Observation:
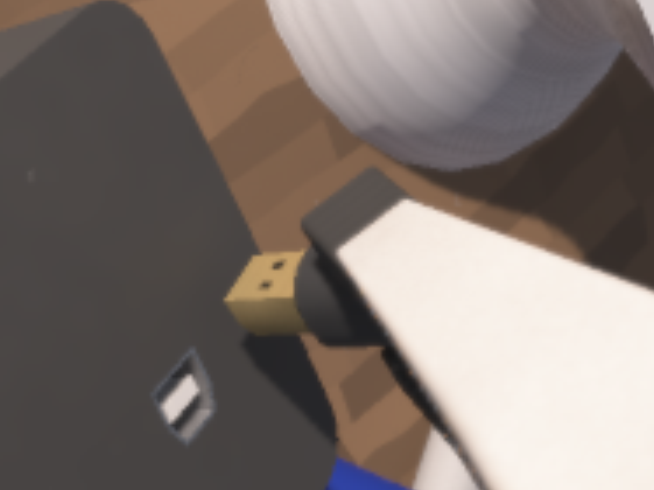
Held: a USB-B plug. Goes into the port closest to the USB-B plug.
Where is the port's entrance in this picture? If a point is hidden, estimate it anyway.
(186, 399)
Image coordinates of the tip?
(251, 298)
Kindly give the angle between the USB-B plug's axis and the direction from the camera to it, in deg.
48°
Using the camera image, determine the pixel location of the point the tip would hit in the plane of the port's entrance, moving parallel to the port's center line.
(224, 301)
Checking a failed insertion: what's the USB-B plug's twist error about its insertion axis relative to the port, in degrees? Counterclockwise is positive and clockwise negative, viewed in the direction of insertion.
9°
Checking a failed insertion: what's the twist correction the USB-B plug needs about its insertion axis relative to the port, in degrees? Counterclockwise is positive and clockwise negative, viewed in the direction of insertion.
-9°
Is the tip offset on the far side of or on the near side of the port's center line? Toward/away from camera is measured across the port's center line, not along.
Far side
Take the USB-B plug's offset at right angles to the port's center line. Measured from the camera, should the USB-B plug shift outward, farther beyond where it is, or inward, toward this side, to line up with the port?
Inward
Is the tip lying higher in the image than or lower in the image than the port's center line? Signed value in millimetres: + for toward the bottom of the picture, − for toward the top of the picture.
-11.8
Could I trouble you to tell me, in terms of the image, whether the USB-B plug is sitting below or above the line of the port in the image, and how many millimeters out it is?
Above, 11.8 mm
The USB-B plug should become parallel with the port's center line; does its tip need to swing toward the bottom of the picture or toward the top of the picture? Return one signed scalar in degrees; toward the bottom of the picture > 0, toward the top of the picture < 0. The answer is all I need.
+2
